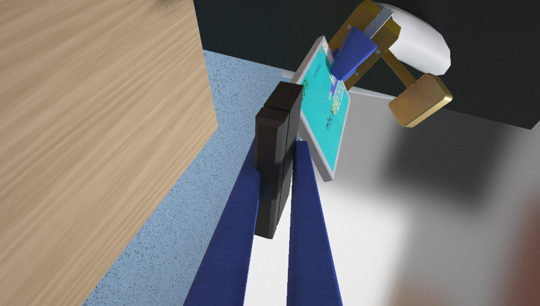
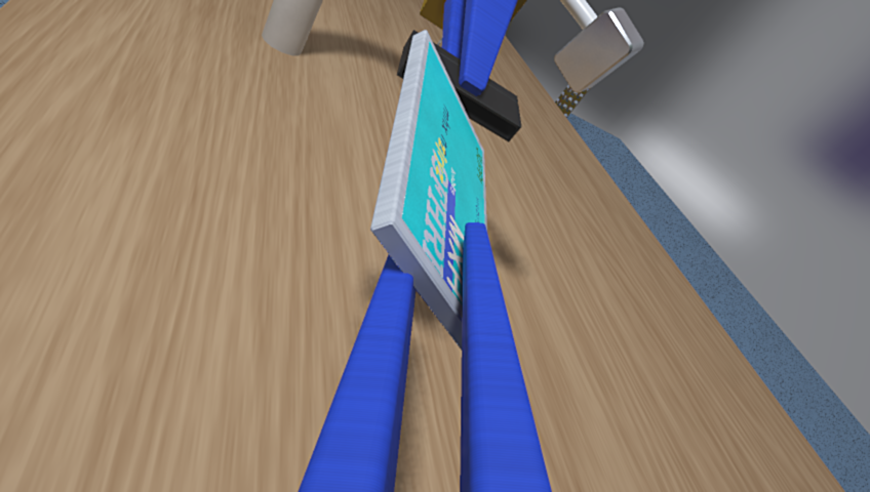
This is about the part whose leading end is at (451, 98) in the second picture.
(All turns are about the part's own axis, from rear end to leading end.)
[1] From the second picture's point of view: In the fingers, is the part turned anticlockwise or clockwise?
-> Anticlockwise

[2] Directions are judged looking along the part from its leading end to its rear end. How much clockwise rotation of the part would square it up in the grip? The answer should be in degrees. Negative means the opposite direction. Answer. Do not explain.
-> -28
